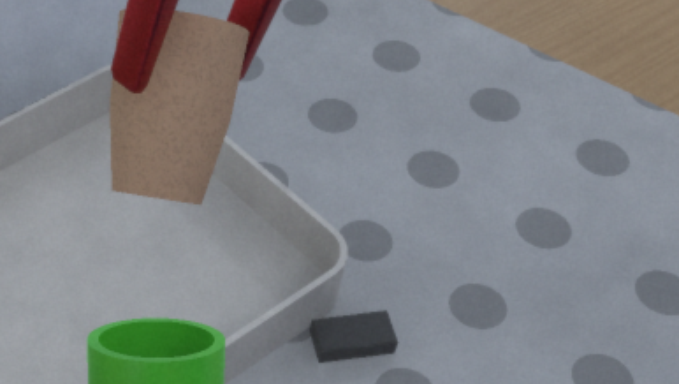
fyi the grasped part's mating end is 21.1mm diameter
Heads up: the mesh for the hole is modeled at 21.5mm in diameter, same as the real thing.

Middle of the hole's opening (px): (156, 338)
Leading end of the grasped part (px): (156, 197)
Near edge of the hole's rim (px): (156, 357)
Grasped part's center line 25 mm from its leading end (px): (179, 50)
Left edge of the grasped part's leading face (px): (111, 190)
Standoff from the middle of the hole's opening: 26.0 mm
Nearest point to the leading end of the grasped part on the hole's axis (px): (157, 197)

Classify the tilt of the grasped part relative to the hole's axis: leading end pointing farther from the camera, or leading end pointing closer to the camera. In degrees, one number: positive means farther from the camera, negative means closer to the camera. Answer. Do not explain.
-10

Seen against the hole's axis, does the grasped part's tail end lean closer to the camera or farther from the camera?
Farther

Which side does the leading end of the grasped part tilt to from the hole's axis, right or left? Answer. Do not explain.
Left

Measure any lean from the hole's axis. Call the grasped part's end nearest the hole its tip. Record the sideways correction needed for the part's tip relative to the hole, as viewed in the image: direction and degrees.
Right, 9°

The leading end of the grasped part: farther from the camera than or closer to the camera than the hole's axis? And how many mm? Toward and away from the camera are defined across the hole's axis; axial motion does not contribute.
Closer, 0.1 mm
